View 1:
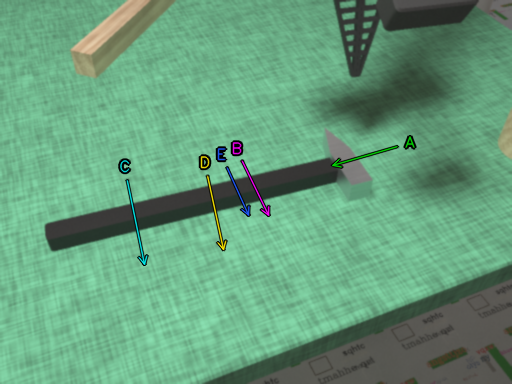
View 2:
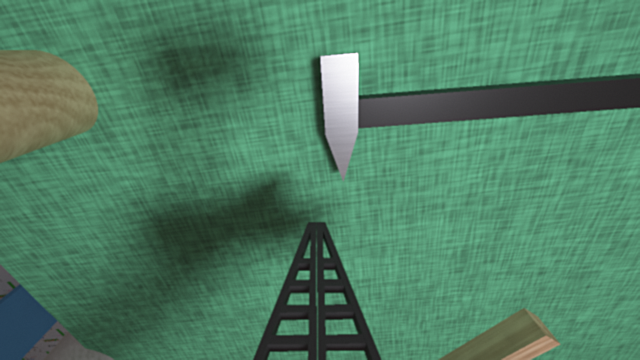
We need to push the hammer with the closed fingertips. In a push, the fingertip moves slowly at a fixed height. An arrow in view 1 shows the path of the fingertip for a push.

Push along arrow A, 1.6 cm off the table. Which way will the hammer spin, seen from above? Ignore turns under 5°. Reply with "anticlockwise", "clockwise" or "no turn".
no turn
